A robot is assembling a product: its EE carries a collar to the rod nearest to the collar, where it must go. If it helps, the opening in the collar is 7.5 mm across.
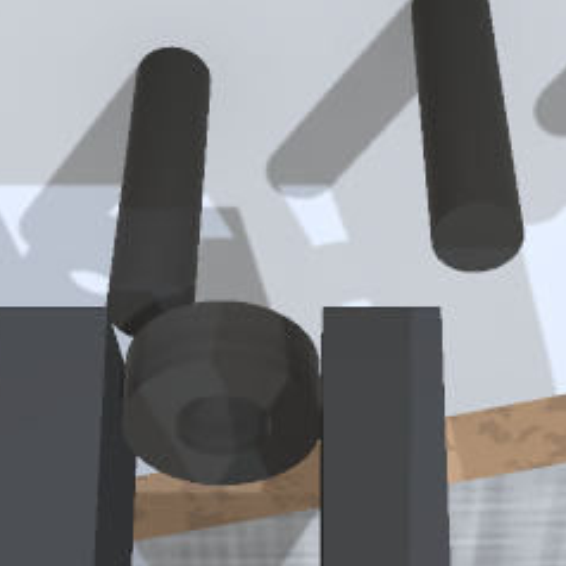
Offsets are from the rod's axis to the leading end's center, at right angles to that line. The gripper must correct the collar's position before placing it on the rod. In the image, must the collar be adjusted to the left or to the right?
To the left
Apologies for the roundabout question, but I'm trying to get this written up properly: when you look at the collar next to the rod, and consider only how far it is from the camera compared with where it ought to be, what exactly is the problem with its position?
It's too far from the camera
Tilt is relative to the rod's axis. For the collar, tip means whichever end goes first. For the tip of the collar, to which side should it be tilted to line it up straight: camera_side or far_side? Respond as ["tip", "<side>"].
["tip", "far_side"]
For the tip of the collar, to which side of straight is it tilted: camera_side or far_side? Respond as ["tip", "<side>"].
["tip", "camera_side"]
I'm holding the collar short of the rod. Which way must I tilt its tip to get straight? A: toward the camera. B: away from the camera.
B
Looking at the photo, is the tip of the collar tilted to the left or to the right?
To the left.
